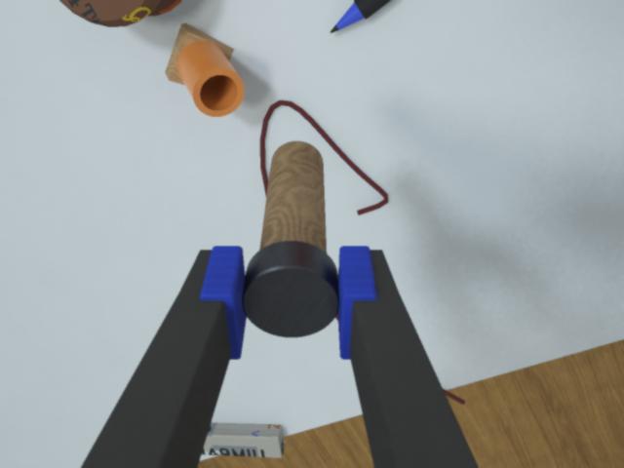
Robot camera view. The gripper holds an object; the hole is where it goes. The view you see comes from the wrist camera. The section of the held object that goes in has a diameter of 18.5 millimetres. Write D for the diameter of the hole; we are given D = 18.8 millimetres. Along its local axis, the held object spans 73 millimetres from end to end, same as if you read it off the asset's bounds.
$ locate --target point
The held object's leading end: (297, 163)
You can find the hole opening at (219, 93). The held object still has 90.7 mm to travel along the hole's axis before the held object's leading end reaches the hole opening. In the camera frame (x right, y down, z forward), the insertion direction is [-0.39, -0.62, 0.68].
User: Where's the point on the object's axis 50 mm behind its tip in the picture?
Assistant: (293, 248)
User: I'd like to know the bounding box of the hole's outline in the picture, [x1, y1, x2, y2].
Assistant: [200, 74, 237, 110]
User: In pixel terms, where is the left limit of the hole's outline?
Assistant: (200, 96)
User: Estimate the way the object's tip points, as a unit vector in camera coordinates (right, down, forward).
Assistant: [0.00, -0.58, 0.81]
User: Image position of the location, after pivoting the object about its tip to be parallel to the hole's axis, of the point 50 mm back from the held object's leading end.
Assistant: (360, 254)
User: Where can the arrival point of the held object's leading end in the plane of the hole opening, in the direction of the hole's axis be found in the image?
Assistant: (226, 60)
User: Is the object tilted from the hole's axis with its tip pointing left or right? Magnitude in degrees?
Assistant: right, 22.6°
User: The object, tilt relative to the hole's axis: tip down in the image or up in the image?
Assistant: down
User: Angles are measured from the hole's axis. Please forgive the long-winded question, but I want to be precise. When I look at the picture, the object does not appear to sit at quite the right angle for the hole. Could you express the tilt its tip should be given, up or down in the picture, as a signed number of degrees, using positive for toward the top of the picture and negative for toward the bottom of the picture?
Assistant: +6.6°
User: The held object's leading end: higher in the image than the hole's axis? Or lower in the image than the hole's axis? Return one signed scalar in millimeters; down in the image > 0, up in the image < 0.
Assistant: -15
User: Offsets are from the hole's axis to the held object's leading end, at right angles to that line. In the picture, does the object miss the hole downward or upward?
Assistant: It misses upward in the picture.
